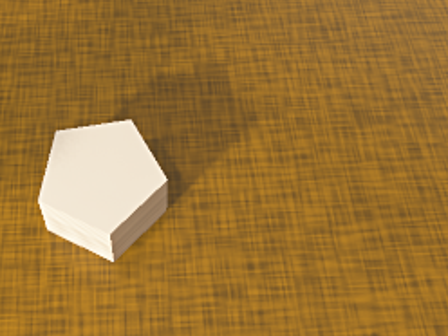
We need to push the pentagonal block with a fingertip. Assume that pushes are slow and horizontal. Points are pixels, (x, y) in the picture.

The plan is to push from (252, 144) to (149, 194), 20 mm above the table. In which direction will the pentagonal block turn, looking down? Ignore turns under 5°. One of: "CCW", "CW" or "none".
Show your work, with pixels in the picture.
In the picture, it goes mostly left.
The center of mass is at (102, 187). Projected to the push's height, it's at (102, 182).
The push's line passes below the center of mass.
Pushing left, below the center of mass, turns it clockwise.
Answer: CW
